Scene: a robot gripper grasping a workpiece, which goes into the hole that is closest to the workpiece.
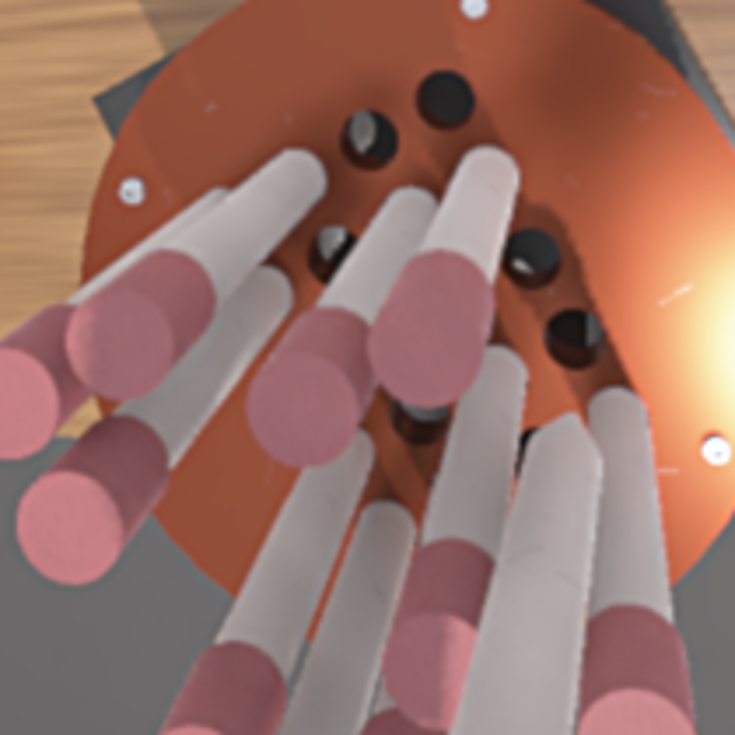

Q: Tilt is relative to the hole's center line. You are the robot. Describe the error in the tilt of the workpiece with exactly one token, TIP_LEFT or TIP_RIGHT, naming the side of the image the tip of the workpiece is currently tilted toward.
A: TIP_RIGHT
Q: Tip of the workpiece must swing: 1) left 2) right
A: 1
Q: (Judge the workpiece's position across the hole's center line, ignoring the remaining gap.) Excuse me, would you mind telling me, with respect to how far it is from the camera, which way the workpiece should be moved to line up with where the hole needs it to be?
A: Nearer the camera
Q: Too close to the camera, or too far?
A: Too far.
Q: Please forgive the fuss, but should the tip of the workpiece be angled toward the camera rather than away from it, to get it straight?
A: Yes
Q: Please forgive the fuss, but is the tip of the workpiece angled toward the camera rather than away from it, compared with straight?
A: No
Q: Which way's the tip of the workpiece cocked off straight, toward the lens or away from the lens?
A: Away
